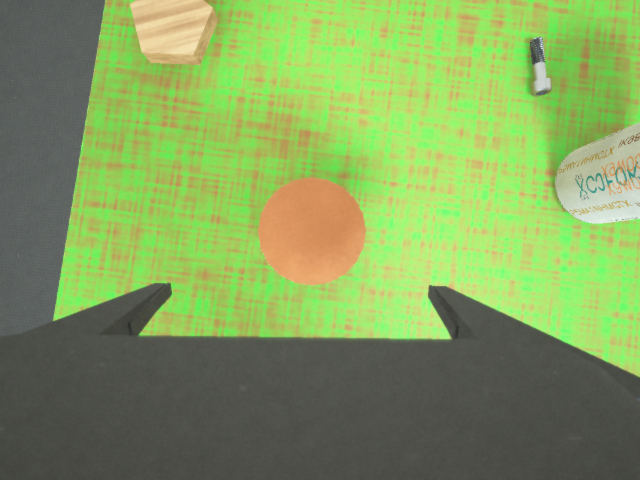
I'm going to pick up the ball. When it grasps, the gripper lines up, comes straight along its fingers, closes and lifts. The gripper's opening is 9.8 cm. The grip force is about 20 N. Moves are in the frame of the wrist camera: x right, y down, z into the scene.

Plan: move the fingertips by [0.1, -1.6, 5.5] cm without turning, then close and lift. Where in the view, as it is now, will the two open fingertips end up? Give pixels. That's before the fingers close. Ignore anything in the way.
[215, 244] and [399, 246]

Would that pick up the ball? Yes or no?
No
